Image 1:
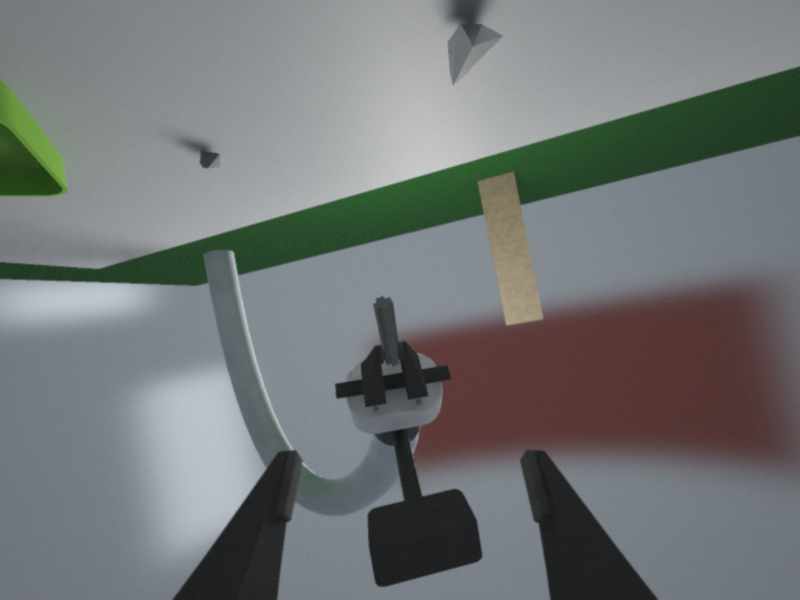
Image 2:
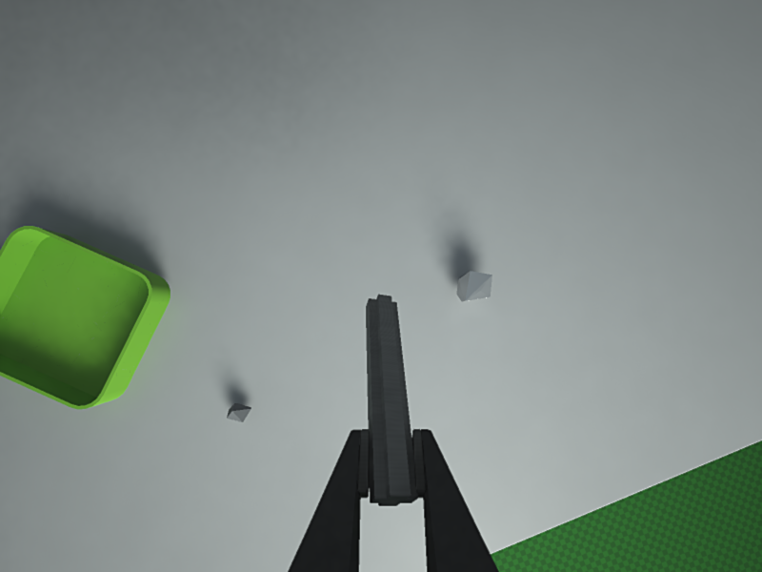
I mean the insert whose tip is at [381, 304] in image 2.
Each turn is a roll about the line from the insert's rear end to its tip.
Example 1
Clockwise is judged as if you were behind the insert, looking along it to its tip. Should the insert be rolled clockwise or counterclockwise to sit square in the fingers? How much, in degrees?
Counterclockwise, 16 degrees

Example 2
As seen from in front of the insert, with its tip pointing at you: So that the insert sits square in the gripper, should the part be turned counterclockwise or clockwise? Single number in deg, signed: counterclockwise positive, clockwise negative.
-16

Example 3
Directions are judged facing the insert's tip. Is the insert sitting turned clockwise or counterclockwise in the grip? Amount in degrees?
Counterclockwise, 16 degrees

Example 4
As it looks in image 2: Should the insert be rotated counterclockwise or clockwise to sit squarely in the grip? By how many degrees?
Counterclockwise, 16 degrees
